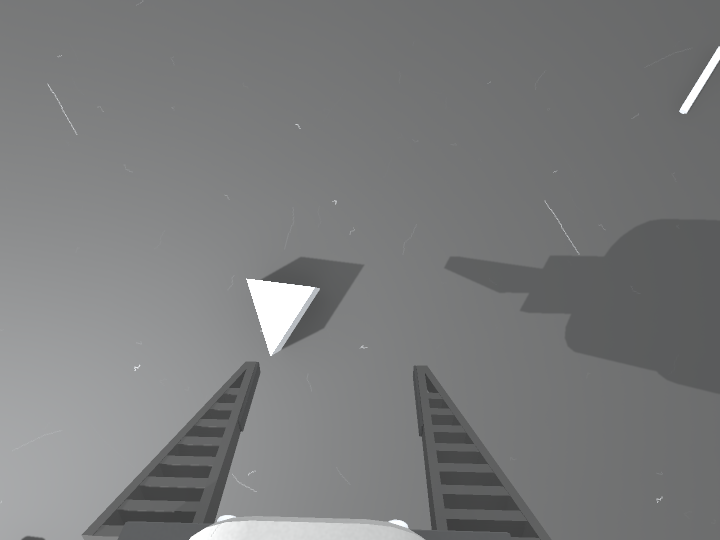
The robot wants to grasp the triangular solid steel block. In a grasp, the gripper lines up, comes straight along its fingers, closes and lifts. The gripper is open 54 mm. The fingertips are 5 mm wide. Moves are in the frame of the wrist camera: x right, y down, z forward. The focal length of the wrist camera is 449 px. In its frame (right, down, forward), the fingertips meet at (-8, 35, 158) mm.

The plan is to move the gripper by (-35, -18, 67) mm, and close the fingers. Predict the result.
It's held firmly, and lifts cleanly.

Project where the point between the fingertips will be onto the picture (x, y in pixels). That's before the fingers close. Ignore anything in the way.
(274, 303)

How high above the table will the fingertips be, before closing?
20 mm

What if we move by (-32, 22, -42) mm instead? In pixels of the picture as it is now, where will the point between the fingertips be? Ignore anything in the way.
(204, 489)

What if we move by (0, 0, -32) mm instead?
(330, 393)
